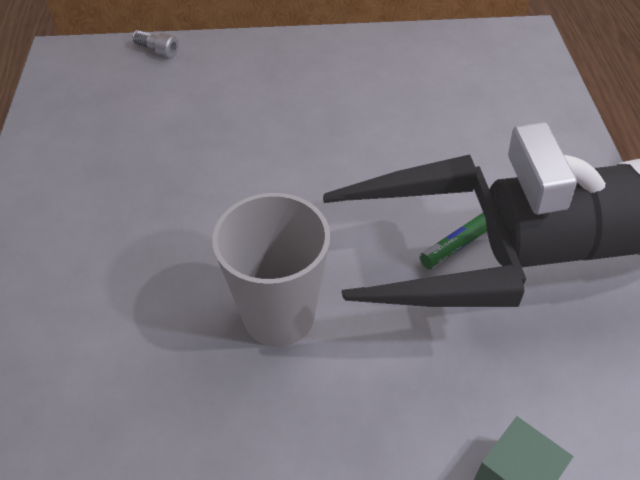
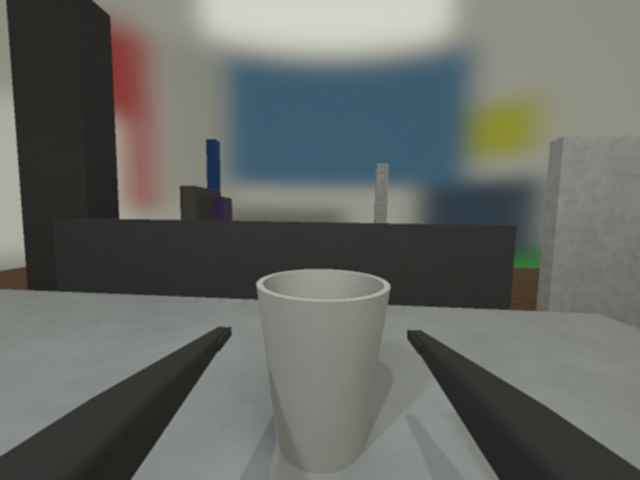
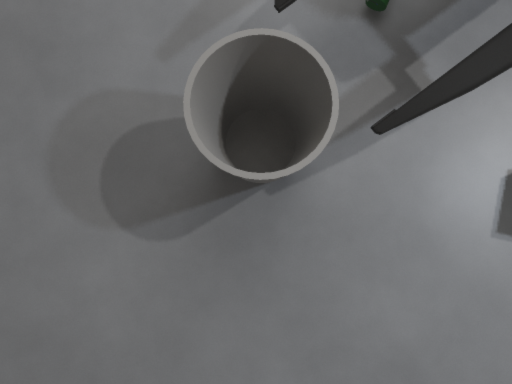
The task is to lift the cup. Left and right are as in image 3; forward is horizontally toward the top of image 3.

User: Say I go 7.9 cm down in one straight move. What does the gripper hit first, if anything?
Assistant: The table
